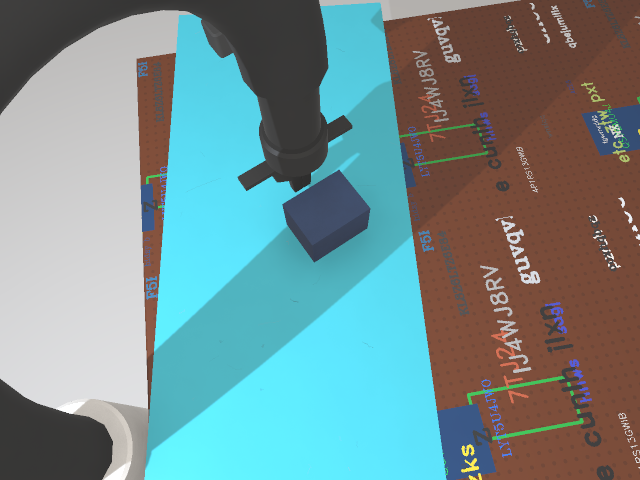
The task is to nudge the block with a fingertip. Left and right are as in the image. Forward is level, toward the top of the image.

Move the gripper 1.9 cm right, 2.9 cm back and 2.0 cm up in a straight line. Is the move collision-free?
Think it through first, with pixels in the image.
Path of the gripper's tip: [300, 184] to [319, 201]
Height above the table: 1.7 cm to 3.7 cm
After 1.9 cm, a finger hits the block at [301, 193].
Answer: No.
